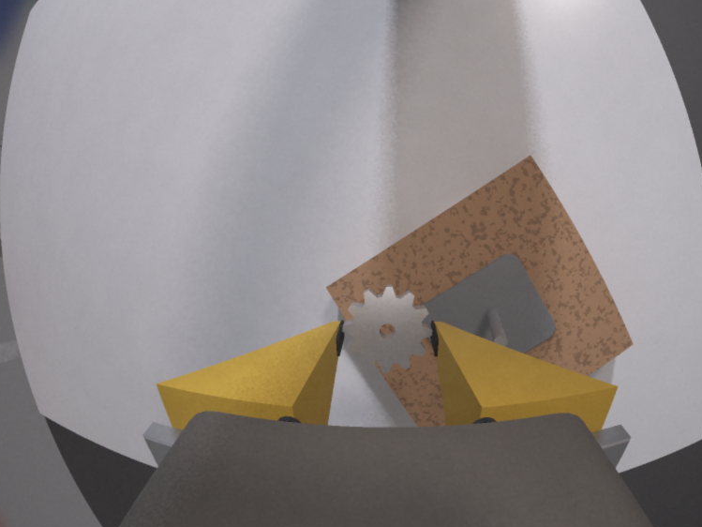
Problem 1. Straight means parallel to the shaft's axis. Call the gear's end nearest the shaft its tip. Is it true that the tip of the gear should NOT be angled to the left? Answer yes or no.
yes
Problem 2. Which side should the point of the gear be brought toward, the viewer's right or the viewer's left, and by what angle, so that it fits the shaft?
The viewer's right, 11.7°
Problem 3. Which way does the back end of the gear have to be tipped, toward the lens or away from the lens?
Away from the lens
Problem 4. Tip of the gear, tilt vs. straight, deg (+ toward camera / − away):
-5.2°
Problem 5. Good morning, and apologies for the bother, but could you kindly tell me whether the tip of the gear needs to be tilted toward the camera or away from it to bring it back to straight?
Toward
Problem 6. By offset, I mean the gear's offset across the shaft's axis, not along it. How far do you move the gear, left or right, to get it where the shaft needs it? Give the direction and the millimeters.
45 mm right
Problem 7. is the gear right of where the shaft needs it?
no
